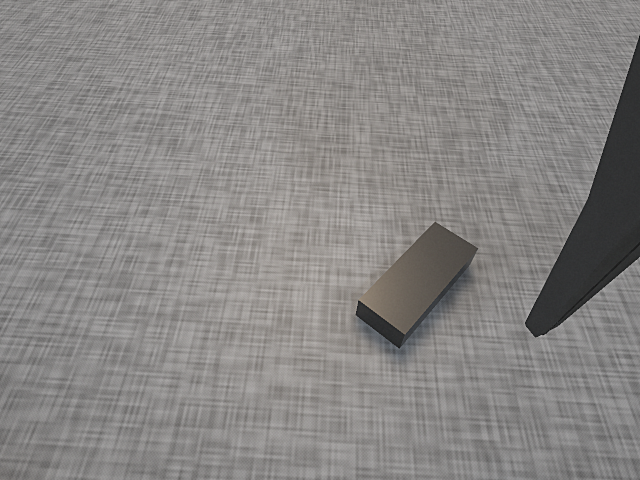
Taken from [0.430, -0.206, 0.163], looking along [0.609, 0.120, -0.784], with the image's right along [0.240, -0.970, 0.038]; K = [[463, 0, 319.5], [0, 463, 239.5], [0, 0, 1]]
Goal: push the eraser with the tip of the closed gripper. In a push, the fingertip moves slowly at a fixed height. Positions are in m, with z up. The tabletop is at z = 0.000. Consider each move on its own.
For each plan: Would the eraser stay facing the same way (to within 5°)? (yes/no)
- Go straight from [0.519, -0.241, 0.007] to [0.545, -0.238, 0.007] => no
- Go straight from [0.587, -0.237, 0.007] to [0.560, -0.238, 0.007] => no
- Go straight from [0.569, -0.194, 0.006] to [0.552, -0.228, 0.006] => no
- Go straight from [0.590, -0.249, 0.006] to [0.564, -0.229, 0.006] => no
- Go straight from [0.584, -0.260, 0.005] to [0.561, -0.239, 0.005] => yes
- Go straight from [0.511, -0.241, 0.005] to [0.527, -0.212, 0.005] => no
